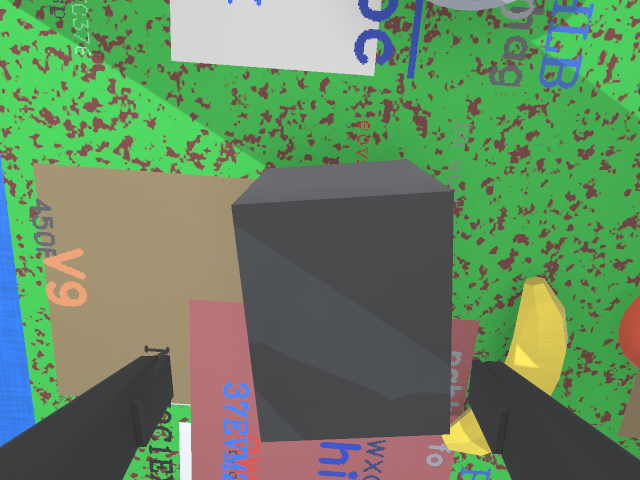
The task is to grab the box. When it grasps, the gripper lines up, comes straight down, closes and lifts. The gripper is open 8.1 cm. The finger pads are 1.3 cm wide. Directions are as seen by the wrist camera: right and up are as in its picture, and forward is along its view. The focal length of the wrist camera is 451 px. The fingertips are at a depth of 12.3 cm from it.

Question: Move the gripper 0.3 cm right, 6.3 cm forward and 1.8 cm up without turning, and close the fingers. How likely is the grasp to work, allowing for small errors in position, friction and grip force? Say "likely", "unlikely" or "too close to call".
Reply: too close to call

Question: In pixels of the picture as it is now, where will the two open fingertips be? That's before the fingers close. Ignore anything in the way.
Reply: (230, 286) and (426, 289)

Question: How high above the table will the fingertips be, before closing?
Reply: 5.0 cm

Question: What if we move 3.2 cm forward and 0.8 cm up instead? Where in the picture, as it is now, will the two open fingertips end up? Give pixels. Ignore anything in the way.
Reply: (202, 325) and (438, 328)

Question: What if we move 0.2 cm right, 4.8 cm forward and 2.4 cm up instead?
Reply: (218, 273) and (432, 276)

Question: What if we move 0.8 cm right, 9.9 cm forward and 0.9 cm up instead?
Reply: (254, 296) and (419, 298)

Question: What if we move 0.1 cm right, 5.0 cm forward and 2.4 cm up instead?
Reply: (217, 274) and (429, 277)

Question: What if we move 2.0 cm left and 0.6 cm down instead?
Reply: (98, 395) and (394, 401)

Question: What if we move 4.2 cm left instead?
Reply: (19, 375) and (314, 380)
